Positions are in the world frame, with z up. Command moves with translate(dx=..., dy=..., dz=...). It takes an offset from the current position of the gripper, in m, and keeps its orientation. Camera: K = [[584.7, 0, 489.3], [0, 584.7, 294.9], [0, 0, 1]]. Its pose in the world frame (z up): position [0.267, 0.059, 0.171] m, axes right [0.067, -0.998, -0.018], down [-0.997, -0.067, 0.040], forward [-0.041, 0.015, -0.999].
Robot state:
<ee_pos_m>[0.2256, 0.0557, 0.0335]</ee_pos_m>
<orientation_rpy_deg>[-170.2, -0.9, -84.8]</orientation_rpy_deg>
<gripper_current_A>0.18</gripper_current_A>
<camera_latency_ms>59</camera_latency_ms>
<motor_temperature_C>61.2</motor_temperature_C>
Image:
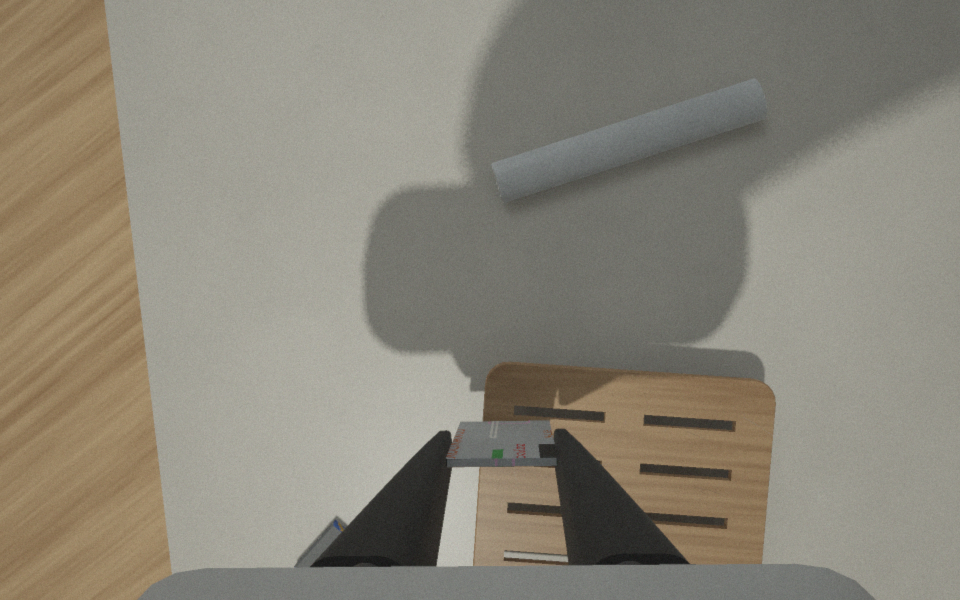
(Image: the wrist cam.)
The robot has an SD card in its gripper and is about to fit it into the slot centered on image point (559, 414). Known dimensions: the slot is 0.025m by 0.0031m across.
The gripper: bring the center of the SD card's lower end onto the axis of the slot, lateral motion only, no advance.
translate(dx=0.0034, dy=-0.0148, dz=0.0000)

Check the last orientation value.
[-170.2, -0.9, -84.8]
